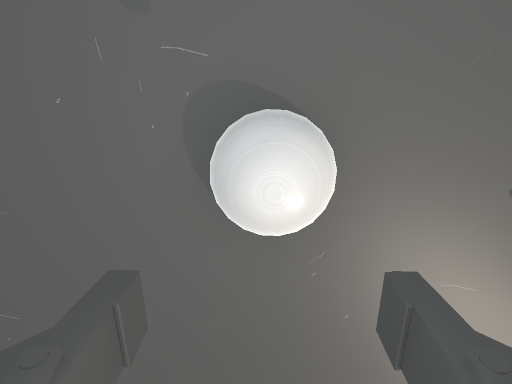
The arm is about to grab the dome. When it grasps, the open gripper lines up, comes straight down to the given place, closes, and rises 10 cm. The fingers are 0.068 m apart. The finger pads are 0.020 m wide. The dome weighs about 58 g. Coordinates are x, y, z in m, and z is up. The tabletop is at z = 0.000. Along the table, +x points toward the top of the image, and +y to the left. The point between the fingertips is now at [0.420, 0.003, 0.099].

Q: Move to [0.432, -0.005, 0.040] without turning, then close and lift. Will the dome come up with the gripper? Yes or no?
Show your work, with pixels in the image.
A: Open fingertips: [204, 193] and [354, 193]
Their height above the table: 0.040 m
Way in: clear.
Between the pads: nothing. They close 0.004 m short of it.
Answer: No

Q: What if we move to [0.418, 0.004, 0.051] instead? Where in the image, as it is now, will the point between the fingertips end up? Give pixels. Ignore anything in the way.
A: [258, 232]

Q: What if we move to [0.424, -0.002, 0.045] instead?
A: [273, 214]

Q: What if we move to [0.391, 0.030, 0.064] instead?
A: [197, 301]
